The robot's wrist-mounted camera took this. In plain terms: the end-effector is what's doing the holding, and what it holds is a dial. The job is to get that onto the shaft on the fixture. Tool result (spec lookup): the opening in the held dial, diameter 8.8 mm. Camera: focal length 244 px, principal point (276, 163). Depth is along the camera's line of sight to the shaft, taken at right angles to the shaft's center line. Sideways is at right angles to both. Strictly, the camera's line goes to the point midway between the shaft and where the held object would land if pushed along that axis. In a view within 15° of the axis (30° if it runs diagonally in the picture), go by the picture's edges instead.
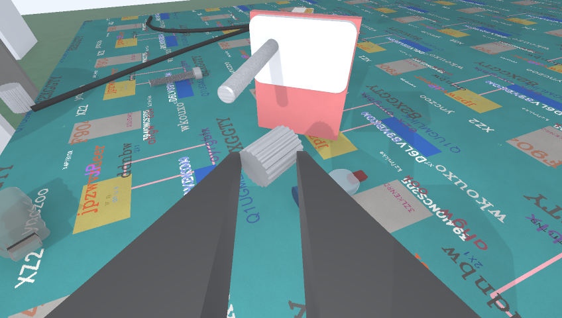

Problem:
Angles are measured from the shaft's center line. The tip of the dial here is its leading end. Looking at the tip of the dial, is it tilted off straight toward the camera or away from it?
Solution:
Toward
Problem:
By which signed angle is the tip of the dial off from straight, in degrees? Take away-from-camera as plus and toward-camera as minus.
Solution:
-14.0°
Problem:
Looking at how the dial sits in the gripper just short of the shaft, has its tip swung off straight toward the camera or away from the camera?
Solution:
Its tip has swung 14.0° toward the camera.
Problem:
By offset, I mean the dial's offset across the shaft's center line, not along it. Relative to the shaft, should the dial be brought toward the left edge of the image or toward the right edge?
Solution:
It should be brought toward the left edge.
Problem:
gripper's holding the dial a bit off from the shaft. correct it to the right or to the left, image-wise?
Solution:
to the left
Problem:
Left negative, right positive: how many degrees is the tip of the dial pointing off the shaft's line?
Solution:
20.5°
